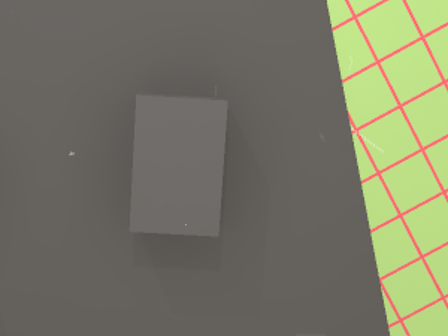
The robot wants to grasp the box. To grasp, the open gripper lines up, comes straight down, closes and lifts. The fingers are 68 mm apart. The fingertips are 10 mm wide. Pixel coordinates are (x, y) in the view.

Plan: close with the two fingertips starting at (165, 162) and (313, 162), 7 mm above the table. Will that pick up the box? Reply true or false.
false
